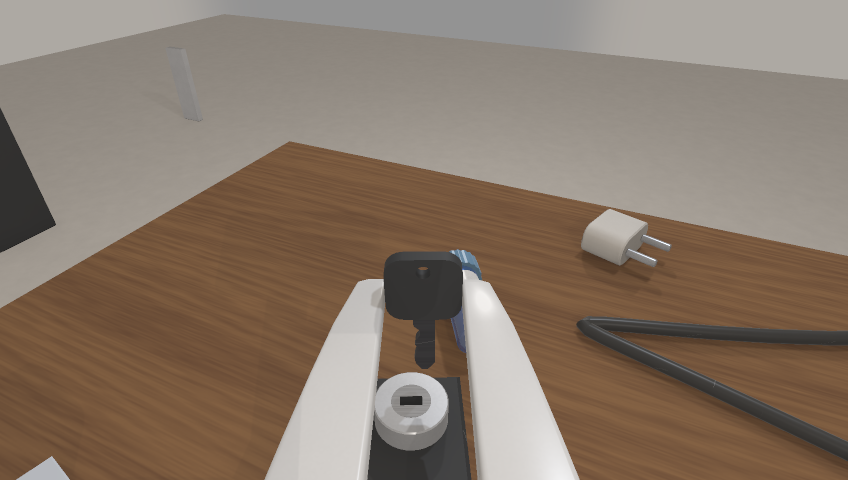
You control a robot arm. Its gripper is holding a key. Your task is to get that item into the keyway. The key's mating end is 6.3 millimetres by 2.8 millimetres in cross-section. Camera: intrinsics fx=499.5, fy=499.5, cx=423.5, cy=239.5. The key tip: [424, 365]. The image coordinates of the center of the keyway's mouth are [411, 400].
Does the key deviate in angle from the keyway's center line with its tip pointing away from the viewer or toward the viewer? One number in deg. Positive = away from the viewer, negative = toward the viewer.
1
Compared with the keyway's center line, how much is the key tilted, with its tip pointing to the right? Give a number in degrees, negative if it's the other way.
1
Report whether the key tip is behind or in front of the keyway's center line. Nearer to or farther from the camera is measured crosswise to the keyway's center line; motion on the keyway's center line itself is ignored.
behind
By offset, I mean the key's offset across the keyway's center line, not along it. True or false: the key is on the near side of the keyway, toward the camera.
False
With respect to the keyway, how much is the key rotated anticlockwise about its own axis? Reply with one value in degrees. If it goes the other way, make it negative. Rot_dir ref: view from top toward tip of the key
-2
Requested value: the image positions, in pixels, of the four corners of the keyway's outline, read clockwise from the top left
[399, 396], [422, 396], [422, 404], [399, 405]
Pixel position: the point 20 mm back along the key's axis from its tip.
[423, 318]
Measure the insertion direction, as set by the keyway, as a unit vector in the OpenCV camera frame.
[-0.01, 0.83, 0.56]
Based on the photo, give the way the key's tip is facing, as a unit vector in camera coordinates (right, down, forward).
[0.01, 0.82, 0.57]
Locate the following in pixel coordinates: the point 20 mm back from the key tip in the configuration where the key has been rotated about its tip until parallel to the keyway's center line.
[425, 317]
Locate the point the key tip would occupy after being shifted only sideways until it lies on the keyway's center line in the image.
[410, 382]
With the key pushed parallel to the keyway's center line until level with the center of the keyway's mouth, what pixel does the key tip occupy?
[424, 384]
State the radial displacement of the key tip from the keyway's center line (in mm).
7.6 mm
